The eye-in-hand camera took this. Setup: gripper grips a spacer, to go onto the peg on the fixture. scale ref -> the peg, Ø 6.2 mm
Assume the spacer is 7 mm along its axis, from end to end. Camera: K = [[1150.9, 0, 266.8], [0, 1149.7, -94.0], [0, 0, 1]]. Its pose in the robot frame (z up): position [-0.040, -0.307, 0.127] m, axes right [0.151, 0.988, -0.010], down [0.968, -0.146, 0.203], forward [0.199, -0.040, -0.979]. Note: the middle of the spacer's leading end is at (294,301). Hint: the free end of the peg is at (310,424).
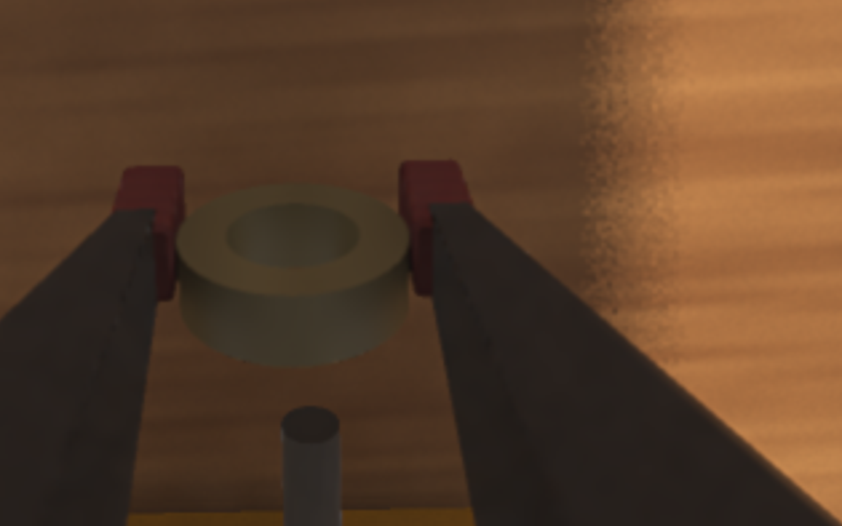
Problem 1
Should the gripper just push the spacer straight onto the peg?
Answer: Yes. It's lined up and straight, so push it straight on.
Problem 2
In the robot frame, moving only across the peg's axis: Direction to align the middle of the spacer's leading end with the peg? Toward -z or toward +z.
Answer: -z
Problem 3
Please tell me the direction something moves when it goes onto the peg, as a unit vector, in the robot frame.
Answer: [0.99, -0.12, 0.00]
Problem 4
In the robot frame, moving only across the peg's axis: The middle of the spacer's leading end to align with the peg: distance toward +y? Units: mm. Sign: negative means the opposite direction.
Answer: 1
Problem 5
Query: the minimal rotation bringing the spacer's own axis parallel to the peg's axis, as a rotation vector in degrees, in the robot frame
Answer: [0, 0, 0]
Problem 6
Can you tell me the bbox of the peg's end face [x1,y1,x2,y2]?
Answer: [281, 406, 339, 443]
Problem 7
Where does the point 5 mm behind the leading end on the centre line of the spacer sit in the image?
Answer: (293,255)
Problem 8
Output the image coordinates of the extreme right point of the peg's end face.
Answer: (339,424)
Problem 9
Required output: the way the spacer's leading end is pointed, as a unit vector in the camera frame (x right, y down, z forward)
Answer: [0.03, 0.98, 0.20]
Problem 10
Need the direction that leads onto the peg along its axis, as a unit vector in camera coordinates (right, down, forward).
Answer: [0.03, 0.98, 0.20]
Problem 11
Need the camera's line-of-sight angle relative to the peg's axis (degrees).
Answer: 54°
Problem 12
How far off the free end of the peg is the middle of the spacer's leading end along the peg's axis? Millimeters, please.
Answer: 15 mm
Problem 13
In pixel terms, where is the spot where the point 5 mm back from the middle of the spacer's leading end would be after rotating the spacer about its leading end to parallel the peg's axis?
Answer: (293,255)
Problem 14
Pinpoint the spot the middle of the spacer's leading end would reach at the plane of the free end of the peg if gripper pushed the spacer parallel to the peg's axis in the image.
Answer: (297,433)
